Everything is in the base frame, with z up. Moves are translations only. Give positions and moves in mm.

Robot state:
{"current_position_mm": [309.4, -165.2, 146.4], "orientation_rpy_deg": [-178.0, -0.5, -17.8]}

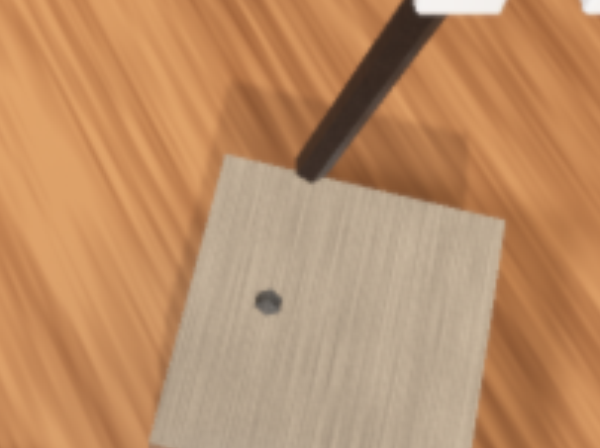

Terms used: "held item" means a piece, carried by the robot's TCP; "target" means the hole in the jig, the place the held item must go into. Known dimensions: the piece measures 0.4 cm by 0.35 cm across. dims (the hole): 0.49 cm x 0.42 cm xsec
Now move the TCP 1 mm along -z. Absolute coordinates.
[309.4, -165.2, 145.4]
